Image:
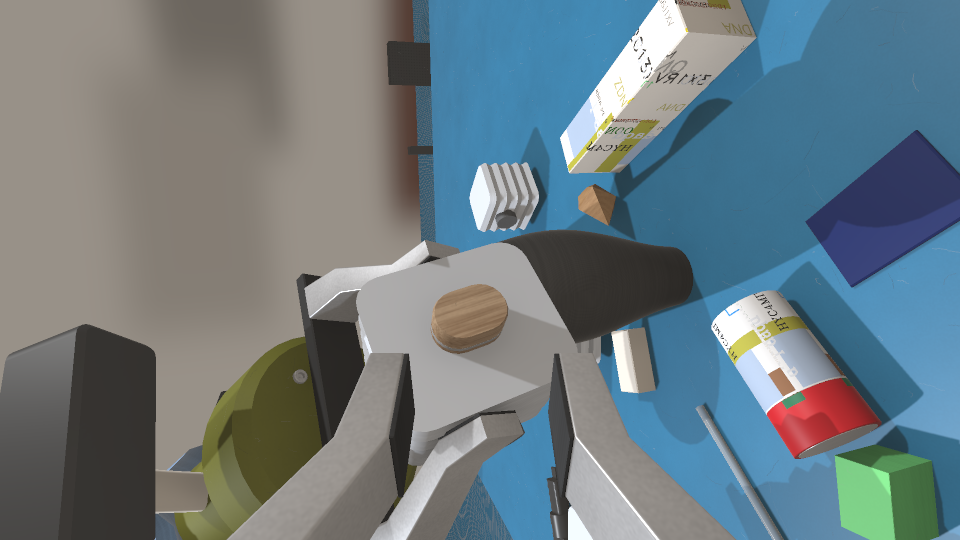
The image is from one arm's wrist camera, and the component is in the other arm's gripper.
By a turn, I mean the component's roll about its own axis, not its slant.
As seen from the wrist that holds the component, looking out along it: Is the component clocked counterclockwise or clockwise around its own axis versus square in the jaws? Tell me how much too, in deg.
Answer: 6° clockwise
